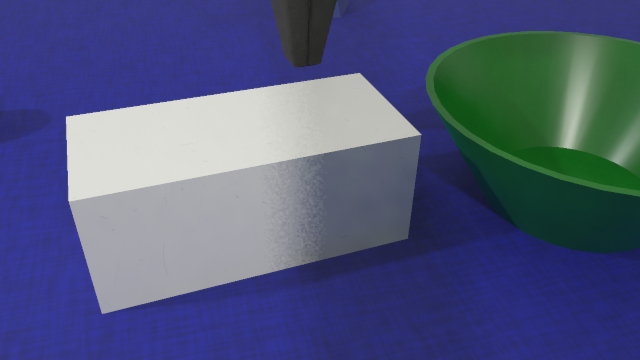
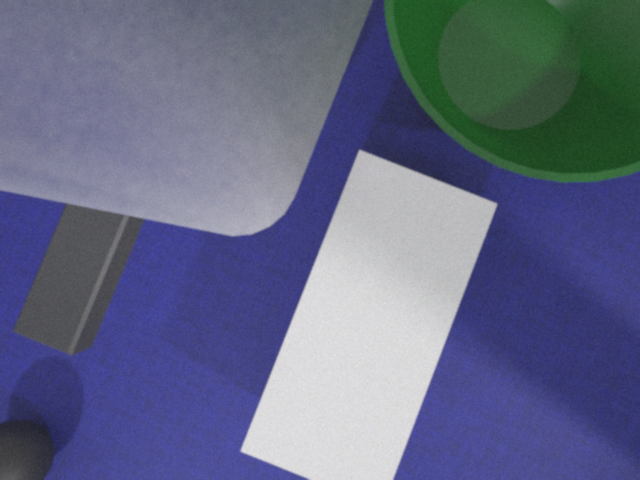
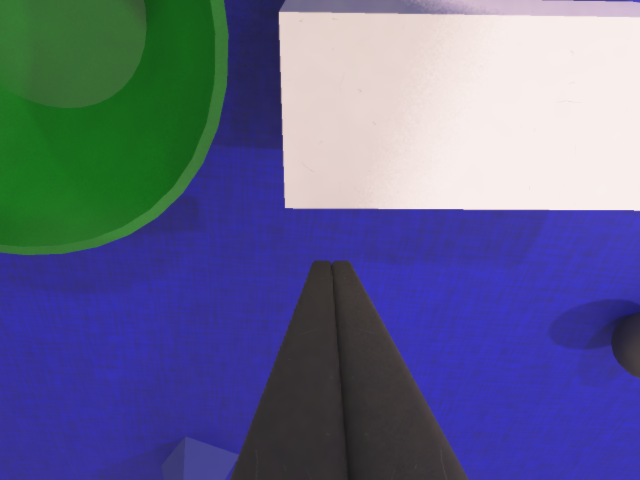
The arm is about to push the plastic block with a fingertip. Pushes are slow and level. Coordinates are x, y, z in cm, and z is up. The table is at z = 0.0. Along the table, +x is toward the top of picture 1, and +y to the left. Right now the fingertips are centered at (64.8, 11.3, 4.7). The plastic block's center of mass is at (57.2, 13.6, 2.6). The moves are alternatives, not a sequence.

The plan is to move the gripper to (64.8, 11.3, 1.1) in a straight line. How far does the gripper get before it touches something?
All the way

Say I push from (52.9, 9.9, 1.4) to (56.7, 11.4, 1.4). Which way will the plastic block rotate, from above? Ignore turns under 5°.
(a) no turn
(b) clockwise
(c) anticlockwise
c

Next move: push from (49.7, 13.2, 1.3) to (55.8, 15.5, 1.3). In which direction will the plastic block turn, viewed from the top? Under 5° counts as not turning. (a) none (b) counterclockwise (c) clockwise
c
